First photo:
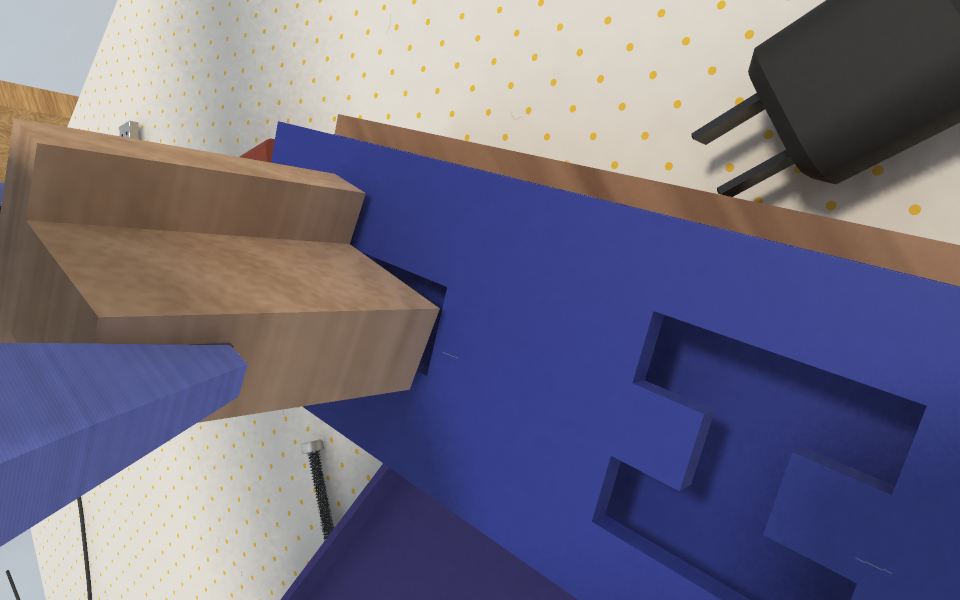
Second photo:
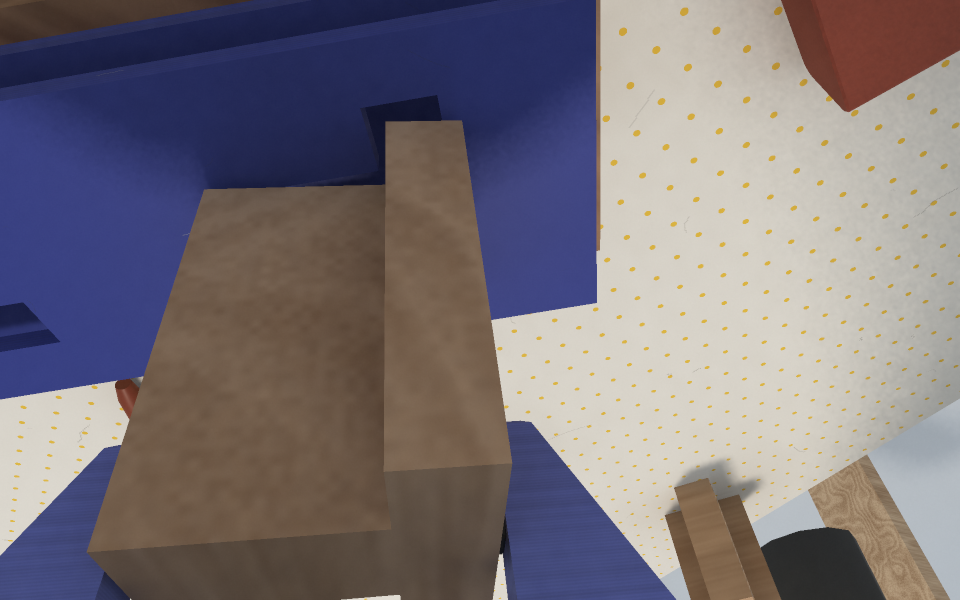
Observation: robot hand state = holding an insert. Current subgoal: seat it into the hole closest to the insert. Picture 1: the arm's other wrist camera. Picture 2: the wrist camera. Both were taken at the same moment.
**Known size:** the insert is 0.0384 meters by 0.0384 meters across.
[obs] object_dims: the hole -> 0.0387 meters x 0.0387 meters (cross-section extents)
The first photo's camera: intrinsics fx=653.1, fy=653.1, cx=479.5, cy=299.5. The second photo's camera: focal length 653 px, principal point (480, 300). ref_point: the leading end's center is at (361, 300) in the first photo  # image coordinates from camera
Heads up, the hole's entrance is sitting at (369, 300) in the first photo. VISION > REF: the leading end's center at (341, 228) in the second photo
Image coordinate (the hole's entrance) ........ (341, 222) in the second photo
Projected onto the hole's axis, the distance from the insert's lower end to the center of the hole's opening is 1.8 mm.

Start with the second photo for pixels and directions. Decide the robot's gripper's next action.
Roll the insert 10° counterclockwise, as seen from its tail end. Then slide it straight in.
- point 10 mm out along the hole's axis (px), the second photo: (338, 263)
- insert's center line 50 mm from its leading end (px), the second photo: (317, 524)
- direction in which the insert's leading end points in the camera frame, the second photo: [-0.10, -0.72, 0.69]
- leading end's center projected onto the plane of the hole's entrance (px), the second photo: (341, 221)
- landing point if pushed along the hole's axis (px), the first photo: (368, 300)
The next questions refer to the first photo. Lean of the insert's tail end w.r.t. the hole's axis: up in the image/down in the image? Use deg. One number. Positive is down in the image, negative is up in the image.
0
